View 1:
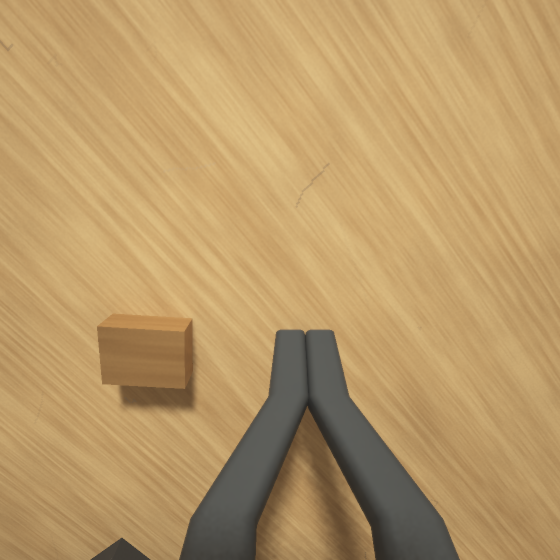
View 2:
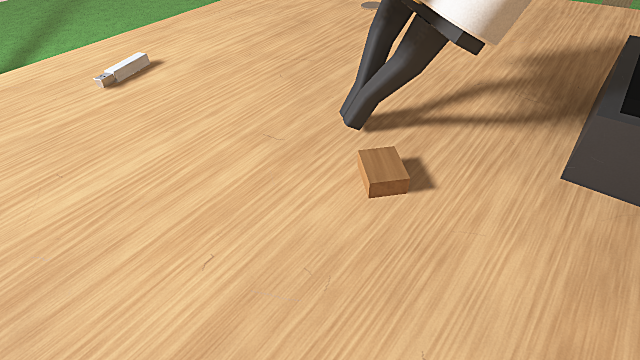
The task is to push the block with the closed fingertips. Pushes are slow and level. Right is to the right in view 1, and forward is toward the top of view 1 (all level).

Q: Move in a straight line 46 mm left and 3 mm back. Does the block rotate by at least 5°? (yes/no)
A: no

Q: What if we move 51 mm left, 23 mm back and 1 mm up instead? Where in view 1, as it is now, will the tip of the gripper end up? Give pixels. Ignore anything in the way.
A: (156, 401)

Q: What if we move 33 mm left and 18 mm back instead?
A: (208, 388)
